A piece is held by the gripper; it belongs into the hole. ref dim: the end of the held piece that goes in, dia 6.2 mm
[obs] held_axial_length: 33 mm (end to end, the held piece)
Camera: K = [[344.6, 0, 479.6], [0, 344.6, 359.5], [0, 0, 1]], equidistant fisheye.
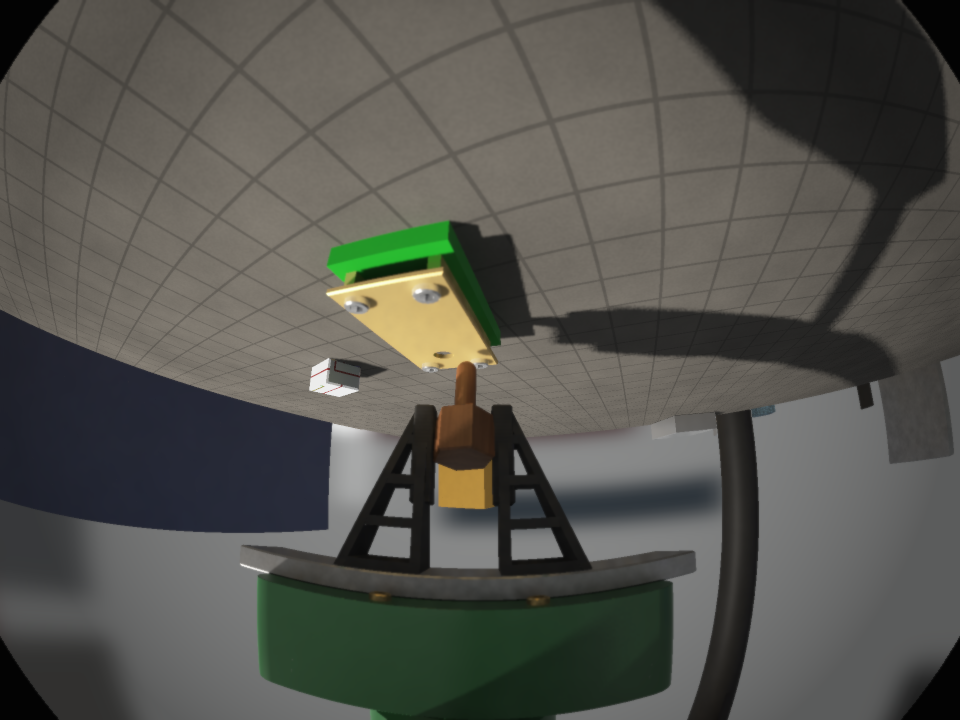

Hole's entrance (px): [443, 355]
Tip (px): [466, 363]
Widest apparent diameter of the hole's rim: 21 px
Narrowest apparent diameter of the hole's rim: 7 px
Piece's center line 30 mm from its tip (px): [463, 451]
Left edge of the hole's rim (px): [433, 354]
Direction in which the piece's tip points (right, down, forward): [0.01, -0.76, 0.65]
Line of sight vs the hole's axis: 70 deg
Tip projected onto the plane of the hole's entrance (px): [467, 351]
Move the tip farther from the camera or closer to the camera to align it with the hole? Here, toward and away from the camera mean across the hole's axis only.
Farther
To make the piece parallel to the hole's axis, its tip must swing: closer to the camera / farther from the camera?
Closer
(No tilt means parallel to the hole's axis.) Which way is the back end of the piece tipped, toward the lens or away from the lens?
Toward the lens
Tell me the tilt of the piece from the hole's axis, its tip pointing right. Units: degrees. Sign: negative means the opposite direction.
2
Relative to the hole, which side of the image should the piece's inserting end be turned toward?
Left
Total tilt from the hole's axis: 21 deg
